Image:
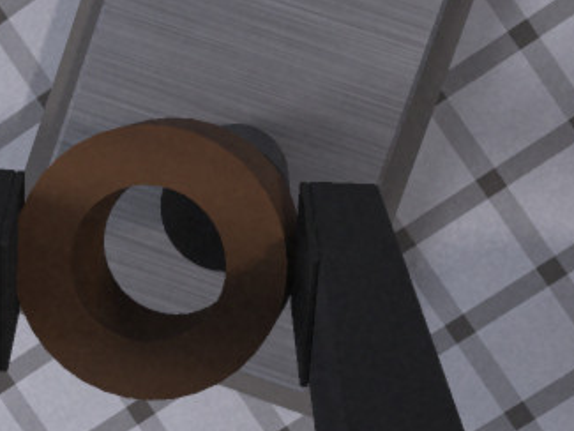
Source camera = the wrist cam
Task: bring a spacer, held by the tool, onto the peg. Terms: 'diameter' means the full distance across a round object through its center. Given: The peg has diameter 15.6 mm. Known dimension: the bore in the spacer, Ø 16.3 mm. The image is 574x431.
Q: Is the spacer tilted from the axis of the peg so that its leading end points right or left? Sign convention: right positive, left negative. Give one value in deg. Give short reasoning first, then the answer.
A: Leading end at (174, 243)
10 mm back along its center line: (159, 254)
If it were straight, that would be at (168, 254)
The difference has a component of 8.9 px left
At about 9.28 px/mm, that's 8.9 / 9.28 = 1.0 mm
Its tail end leans asin(1.0 / 10) = 6° that way, so its leading end points right
Answer: 6
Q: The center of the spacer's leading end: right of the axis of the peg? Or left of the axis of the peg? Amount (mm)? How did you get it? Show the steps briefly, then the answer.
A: Leading end at (174, 243), peg at (225, 207)
Gap along the axis ≈ 9.9 mm
Pushed straight on, it lands at (179, 233)
Its miss has a component of 46.0 px left
Scale that way ≈ 8.39 px/mm
Offset = 46.0 / 8.39 = 5.5 mm
Answer: 5.5 mm left
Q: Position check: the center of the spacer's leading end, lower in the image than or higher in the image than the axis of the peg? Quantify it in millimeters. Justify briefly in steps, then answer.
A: Leading end at (174, 243), peg at (225, 207)
Gap along the axis ≈ 9.9 mm
Pushed straight on, it lands at (179, 233)
Its miss has a component of 27.3 px down in the image
Scale that way ≈ 8.31 px/mm
Offset = 27.3 / 8.31 = 3.3 mm
Answer: 3.3 mm lower
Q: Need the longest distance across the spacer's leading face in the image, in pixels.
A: 252
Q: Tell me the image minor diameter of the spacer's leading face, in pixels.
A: 245
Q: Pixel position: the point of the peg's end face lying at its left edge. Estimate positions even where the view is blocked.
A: (160, 206)
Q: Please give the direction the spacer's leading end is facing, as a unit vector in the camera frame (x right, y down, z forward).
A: [0.24, -0.10, 0.97]
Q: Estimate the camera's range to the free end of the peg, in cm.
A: 19.3 cm
